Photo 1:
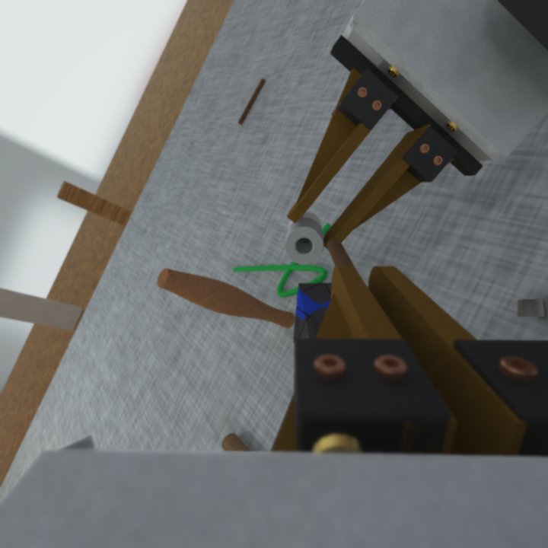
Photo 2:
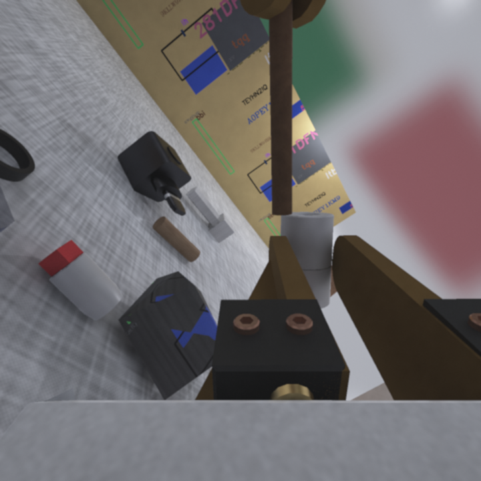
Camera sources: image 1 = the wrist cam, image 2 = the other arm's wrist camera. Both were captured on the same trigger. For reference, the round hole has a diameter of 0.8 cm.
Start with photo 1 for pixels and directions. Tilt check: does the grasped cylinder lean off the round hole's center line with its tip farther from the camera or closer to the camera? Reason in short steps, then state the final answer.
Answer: Tip at (334, 245)
20 mm back along its center line: (340, 258)
If it were straight, that would be at (336, 260)
The difference has a component of 1.6 px closer to the camera
At about 2.32 px/mm, that's 1.6 / 2.32 = 0.7 mm
Its tail end leans asin(0.7 / 20) = 2° that way, so its tip points farther from the camera
So: Farther
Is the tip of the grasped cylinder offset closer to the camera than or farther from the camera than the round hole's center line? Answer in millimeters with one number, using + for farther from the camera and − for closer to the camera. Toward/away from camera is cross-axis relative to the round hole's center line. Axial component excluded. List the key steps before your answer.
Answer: Photo 1: tip at (334, 245), round hole at (304, 246)
Photo 2: tip at (282, 213), round hole at (307, 214)
Let g be the gap along the axis, d the offset away from photo 1's camera, and s the offset to the right in photo 1
s ≈ 13.8 mm
In photo 1 it looks -1.7 mm out along the axis: 0.31 g + 0.94 d - 0.13 s = -1.7
In photo 2 it looks 0.0 mm out along the axis: 1.0 g + 0.05 d - 0.07 s = 0.0
Solving: g = 1.0 mm, d = -0.2 mm
So: -0.2
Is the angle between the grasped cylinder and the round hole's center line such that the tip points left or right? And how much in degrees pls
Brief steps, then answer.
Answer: Tip at (334, 245)
20 mm back along its center line: (340, 258)
If it were straight, that would be at (336, 260)
The difference has a component of 3.9 px right
At about 2.52 px/mm, that's 3.9 / 2.52 = 1.5 mm
Its tail end leans asin(1.5 / 20) = 4° that way, so its tip points left
So: Left, 4 degrees
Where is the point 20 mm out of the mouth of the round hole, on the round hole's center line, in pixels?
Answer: (302, 261)
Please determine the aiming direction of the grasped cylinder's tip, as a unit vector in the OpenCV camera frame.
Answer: [0.03, -0.35, 0.94]
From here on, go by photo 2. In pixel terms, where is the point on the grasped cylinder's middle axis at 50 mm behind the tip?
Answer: (280, 37)
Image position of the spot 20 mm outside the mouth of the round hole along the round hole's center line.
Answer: (308, 155)
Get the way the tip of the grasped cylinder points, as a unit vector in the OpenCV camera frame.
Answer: [0.04, 0.97, 0.26]
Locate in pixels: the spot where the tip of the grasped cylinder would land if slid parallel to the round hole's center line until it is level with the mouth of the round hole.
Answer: (282, 217)
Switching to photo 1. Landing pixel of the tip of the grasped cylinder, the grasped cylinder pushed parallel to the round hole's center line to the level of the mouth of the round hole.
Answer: (334, 244)
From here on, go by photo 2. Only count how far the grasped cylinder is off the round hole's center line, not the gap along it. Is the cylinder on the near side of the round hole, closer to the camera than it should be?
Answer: Yes
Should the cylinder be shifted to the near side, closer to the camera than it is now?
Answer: No
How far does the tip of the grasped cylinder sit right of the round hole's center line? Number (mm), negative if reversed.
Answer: -8.3
